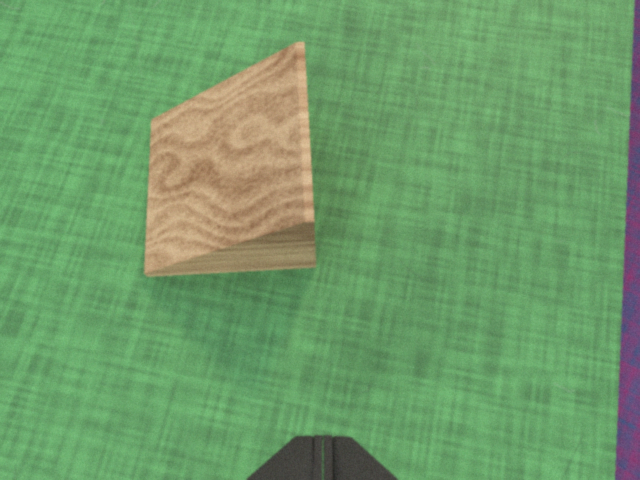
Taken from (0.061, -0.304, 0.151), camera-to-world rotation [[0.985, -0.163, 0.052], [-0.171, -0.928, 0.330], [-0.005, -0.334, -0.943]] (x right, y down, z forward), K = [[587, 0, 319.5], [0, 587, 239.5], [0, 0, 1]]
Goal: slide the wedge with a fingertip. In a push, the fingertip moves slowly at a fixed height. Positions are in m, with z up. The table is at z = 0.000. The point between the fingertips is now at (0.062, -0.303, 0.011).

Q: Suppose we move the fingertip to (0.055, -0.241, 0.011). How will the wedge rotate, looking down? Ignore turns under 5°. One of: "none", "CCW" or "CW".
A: none

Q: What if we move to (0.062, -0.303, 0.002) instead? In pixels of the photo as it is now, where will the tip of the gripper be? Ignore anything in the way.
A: (323, 443)

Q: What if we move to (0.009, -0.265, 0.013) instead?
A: (79, 316)
